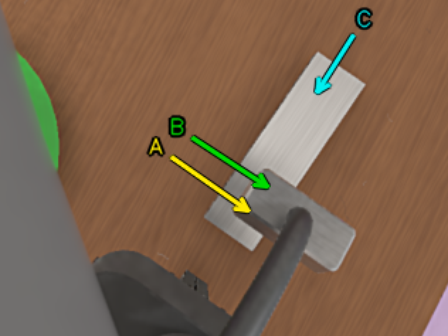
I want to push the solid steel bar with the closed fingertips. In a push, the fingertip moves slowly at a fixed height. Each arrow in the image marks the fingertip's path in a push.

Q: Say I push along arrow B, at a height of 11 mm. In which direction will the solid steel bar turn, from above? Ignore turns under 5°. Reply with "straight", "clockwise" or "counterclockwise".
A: counterclockwise
